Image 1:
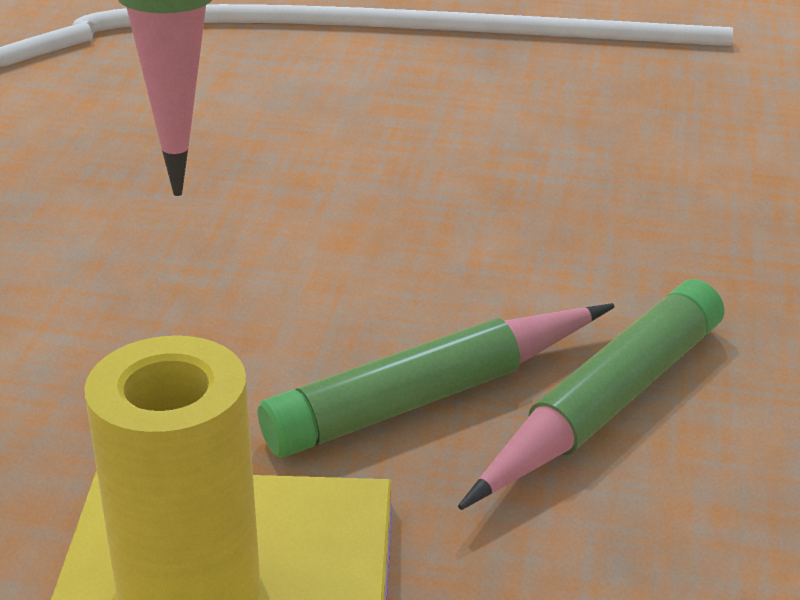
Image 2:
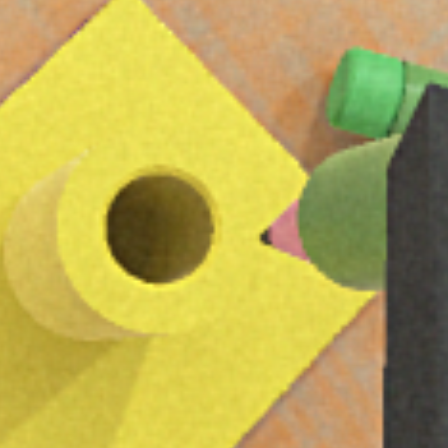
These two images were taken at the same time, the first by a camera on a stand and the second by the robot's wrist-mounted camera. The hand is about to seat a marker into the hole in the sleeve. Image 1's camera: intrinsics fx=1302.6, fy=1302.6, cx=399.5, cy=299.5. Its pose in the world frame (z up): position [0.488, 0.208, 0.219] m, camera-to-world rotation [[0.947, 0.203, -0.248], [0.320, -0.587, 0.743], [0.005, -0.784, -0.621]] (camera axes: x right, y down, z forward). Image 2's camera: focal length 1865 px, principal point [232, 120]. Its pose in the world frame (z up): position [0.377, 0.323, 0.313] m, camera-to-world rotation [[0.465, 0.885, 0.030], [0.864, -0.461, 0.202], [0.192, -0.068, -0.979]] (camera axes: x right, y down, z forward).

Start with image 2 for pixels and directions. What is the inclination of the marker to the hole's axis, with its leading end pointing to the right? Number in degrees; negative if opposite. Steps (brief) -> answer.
Leading end at [265, 237]
30 mm back along its center line: [353, 221]
If it were straight, that would be at [345, 217]
The difference has a component of 8.4 px to the right
At about 9.49 px/mm, that's 8.4 / 9.49 = 0.9 mm
Its back end leans asin(0.9 / 30) = 2° that way, so its leading end points to the left
Final answer: -2

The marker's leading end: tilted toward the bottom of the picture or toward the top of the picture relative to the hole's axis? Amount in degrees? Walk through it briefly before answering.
Leading end at [265, 237]
30 mm back along its center line: [353, 221]
If it were straight, that would be at [345, 217]
The difference has a component of 4.0 px toward the bottom of the picture
At about 9.95 px/mm, that's 4.0 / 9.95 = 0.4 mm
Its back end leans asin(0.4 / 30) = 1° that way, so its leading end points toward the top of the picture
Final answer: 1° up

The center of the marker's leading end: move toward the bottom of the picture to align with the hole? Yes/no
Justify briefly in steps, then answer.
Leading end at [265, 237], hole at [161, 228]
Gap along the axis ≈ 38.2 mm
Pushed straight in, it lands at [189, 256]
Its miss has a component of 28.1 px toward the bottom of the picture
Scale that way ≈ 7.39 px/mm
Offset = 28.1 / 7.39 = 3.8 mm
Final answer: no
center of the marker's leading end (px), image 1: [177, 194]
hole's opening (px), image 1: [165, 381]
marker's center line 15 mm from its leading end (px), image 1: [172, 109]
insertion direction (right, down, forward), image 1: [-0.01, 0.83, 0.55]
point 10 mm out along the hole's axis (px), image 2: [177, 222]
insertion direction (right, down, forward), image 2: [-0.25, 0.13, 0.96]
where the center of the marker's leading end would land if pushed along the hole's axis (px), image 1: [196, 382]

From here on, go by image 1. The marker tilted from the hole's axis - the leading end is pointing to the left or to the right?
left
